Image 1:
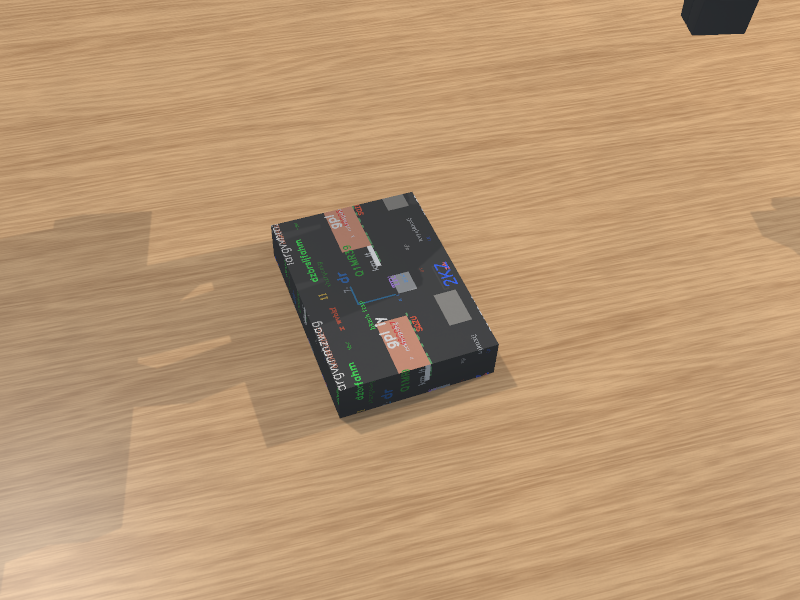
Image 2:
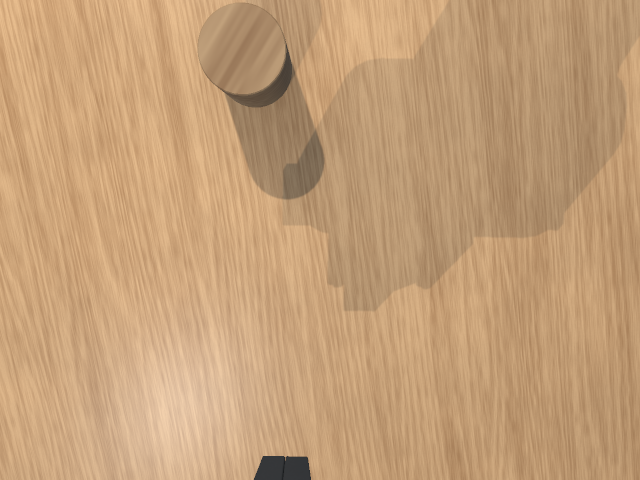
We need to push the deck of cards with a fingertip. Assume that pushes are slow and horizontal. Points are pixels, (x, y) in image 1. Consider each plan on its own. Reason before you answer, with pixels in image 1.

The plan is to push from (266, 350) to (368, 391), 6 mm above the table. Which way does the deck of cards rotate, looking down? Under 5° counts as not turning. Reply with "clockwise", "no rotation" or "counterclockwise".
Center of mass: (378, 296)
Looking along the push, its line passes 42 mm right of the center of mass.
Pushing on the right turns it counterclockwise.
Answer: counterclockwise

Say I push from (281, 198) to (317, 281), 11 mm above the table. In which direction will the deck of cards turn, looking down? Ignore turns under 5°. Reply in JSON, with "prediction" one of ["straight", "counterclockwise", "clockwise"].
Center of mass: (378, 296)
Looking along the push, its line passes 21 mm right of the center of mass.
Pushing on the right turns it counterclockwise.
Answer: {"prediction": "counterclockwise"}

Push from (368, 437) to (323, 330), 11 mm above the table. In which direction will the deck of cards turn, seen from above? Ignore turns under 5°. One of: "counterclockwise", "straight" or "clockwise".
Center of mass: (378, 296)
Looking along the push, its line passes 27 mm left of the center of mass.
Pushing on the left turns it clockwise.
Answer: clockwise

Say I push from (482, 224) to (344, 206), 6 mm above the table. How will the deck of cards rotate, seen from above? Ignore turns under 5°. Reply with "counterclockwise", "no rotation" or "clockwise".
Center of mass: (378, 296)
Looking along the push, its line passes 52 mm right of the center of mass.
Pushing on the right turns it counterclockwise.
Answer: counterclockwise

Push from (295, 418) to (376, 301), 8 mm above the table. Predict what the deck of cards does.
Center of mass: (378, 296)
The line of the push goes through the center of mass.
The fingertip meets that side 42° from head-on, so it slides along it, and the force ends up right of the center of mass.
That turns it counterclockwise.
Answer: It slides, and turns counterclockwise by about 15° (seen from above).

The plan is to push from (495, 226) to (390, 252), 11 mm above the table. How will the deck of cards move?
Center of mass: (378, 296)
Looking along the push, its line passes 20 mm right of the center of mass.
Pushing on the right turns it counterclockwise.
Answer: It slides, and turns counterclockwise by about 20° (seen from above).
